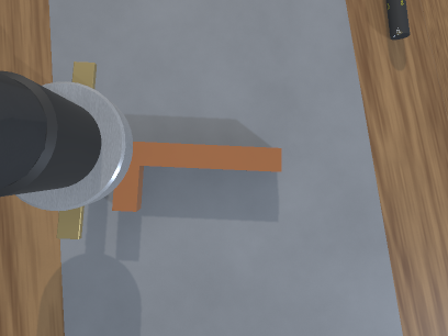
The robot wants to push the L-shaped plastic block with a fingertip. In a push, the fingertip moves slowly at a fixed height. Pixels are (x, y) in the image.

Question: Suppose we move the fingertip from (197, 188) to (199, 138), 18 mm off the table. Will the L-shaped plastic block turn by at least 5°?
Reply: Yes.
